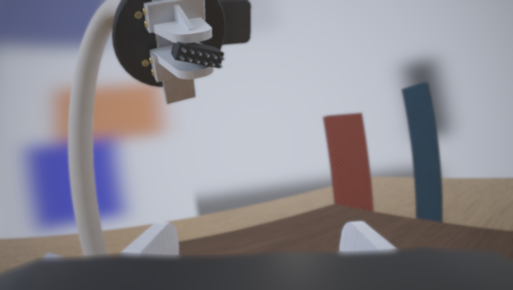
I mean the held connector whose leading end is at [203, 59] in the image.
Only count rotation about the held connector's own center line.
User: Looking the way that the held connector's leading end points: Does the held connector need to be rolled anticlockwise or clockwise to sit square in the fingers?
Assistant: clockwise
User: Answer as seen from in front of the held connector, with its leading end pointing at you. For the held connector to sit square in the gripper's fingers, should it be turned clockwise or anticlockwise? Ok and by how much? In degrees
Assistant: anticlockwise, 21 deg
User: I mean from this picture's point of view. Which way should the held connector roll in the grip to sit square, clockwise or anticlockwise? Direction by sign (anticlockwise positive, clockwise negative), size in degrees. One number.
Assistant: 21
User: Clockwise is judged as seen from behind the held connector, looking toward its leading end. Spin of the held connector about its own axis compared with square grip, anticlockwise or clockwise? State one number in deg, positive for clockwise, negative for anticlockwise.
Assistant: -21
